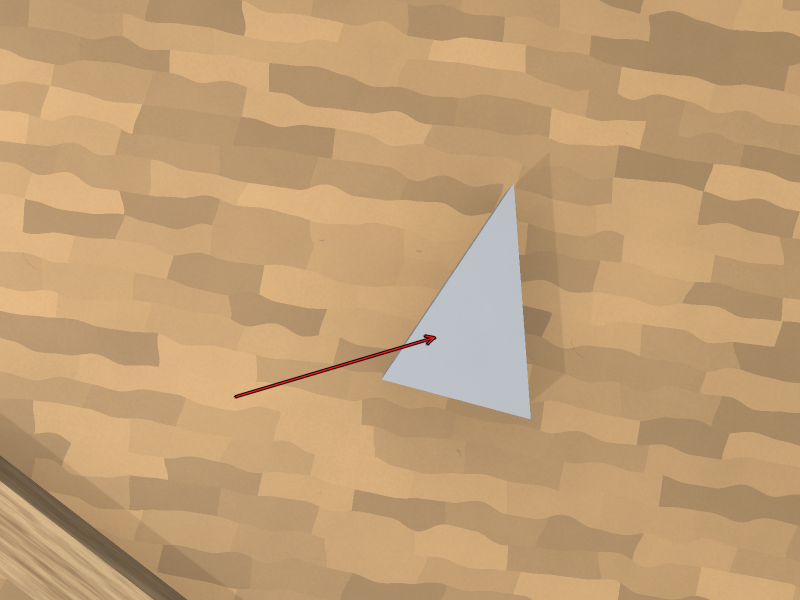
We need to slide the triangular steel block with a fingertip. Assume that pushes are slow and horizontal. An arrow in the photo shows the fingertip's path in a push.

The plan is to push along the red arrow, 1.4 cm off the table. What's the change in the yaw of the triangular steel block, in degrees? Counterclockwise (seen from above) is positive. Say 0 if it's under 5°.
26
